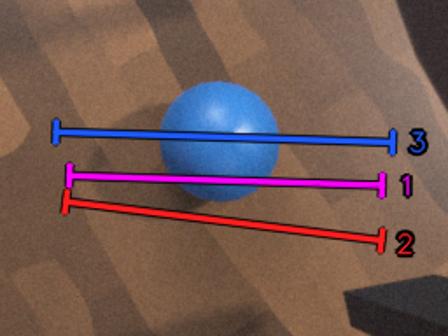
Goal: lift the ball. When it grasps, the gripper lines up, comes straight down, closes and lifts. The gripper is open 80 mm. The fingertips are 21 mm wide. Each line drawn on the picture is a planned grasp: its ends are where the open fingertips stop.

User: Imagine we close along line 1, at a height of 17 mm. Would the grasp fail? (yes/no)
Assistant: no
